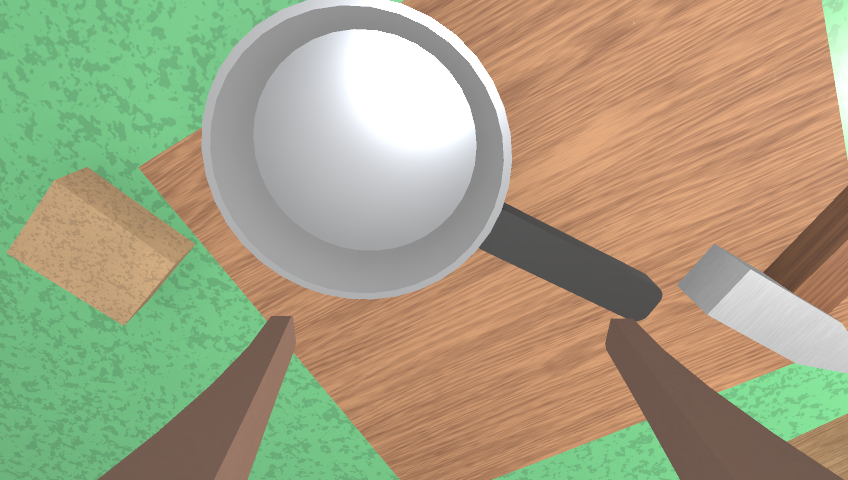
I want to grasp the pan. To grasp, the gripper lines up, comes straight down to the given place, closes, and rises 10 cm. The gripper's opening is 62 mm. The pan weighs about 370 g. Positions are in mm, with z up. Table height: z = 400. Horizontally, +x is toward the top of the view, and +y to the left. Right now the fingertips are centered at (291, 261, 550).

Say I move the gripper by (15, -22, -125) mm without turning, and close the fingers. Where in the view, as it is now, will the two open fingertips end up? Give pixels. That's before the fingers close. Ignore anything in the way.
(411, 127) and (554, 130)

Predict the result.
It swings in the fingers, since they grip too far from its center of mass.

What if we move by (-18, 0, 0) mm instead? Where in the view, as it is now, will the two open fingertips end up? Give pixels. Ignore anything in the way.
(304, 401) and (593, 402)
